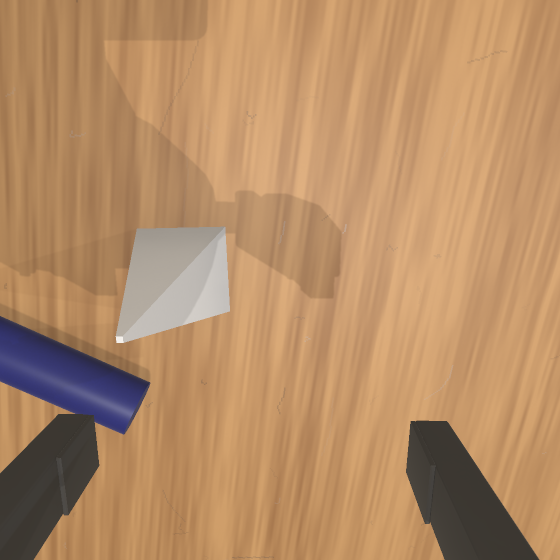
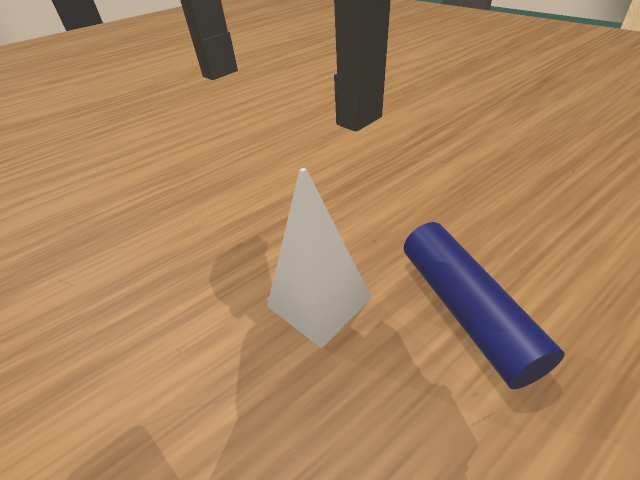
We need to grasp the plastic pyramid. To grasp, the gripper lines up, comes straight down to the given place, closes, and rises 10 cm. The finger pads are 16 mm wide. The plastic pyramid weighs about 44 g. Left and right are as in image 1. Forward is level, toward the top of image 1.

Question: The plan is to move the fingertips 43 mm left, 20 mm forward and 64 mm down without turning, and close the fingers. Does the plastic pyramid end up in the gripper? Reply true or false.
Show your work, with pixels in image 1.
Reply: Open fingertips: (50, 301) and (262, 304)
Their height above the table: 33 mm
Way in: clear.
The fingers overlap it by 51 mm from their tips.
Width at the pads: 24 mm
Once gripped, the pads press on it about 15° from head-on.
Weight: about 44 g
Center of mass: (172, 283), 5 mm horizontally from the middle of where it's gripped
The pads can hold that.
Answer: true
